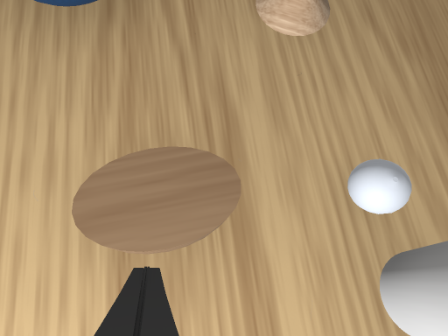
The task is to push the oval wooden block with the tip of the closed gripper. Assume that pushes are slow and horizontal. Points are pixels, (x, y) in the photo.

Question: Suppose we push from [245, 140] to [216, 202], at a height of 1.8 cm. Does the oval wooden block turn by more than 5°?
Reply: Yes
